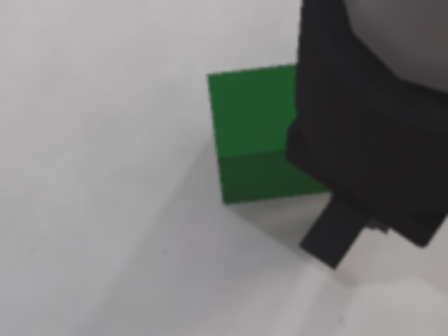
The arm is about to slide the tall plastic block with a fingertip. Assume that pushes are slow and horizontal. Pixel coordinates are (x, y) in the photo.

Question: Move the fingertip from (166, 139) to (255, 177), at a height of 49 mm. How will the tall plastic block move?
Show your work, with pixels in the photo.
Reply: In the photo, it goes mostly right.
The center of mass is at (280, 135). Projected to the push's height, it's at (281, 121).
The push's line passes below the center of mass.
Pushing right, below the center of mass, turns it counterclockwise.
Answer: It slides, and turns counterclockwise by about 35° (seen from above).
